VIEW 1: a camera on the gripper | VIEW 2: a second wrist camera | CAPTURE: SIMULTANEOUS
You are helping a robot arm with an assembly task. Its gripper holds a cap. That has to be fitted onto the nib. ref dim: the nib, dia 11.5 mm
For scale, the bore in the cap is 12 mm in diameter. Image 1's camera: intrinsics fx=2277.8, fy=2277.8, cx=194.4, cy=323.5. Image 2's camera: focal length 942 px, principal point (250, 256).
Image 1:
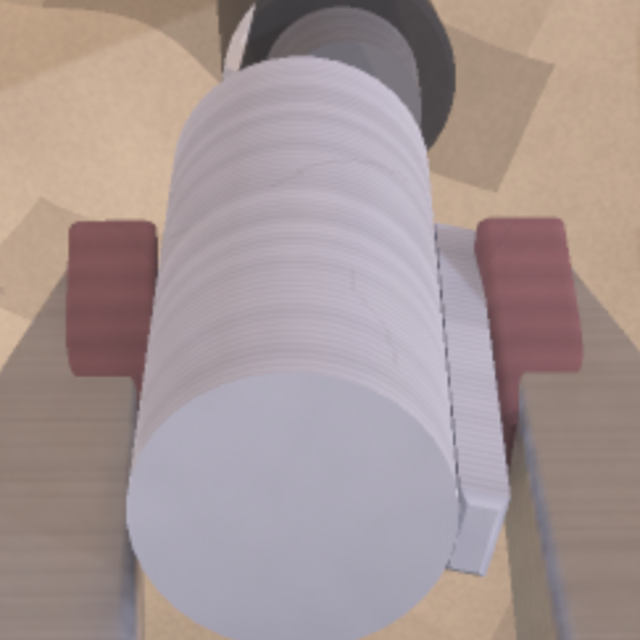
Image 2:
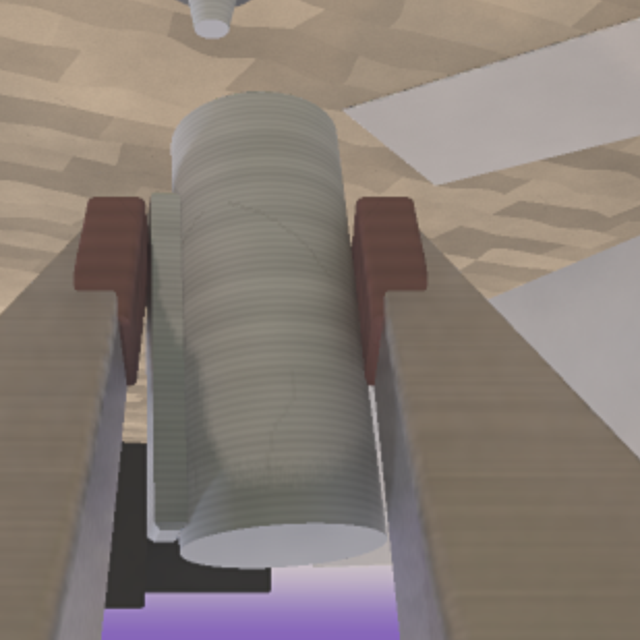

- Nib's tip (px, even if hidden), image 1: (353, 135)
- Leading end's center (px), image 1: (300, 173)
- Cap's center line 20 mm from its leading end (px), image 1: (296, 330)
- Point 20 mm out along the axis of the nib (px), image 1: (378, 224)
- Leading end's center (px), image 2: (254, 141)
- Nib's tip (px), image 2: (211, 29)
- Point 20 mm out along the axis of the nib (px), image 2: (208, 215)
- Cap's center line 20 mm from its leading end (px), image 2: (268, 331)
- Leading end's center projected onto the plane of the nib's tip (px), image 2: (254, 34)
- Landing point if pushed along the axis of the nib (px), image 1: (291, 123)
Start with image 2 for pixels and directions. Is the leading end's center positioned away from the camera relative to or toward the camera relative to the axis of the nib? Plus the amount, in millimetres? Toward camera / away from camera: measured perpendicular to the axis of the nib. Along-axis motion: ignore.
0.8 mm away
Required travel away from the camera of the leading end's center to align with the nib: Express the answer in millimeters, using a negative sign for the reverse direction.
-0.8
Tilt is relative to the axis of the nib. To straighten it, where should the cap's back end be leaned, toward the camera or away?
It should be leaned away from the camera.
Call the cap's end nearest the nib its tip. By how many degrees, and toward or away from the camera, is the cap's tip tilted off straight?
9.2 degrees, away from the camera.
